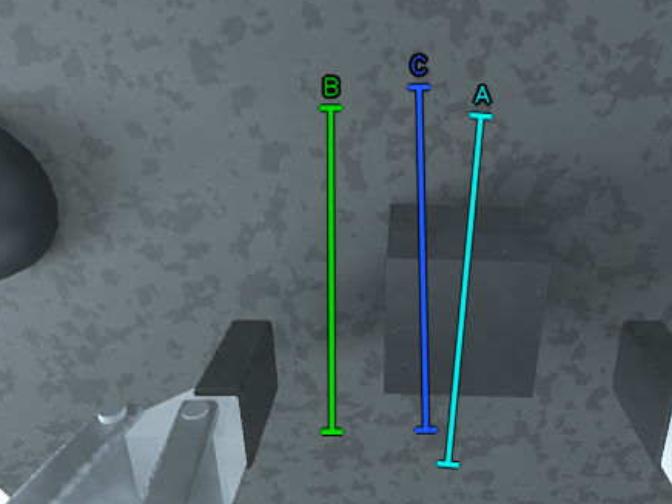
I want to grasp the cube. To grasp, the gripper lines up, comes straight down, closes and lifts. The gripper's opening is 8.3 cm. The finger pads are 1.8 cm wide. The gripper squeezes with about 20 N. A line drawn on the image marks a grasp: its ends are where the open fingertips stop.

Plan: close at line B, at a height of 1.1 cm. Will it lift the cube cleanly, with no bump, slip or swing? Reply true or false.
false
